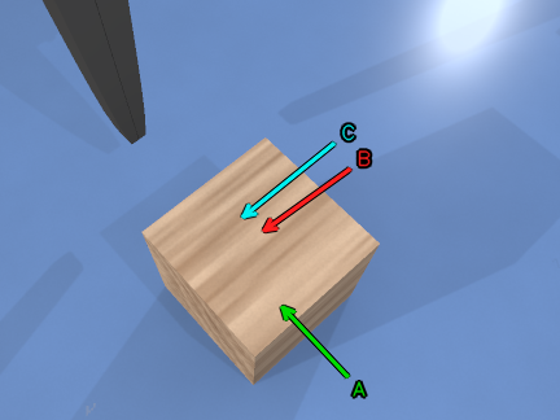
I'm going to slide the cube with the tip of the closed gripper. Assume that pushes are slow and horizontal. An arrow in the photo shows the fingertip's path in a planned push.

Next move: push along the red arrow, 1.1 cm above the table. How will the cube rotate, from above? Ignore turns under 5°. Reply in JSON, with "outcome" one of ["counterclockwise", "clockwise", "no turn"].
{"outcome": "counterclockwise"}
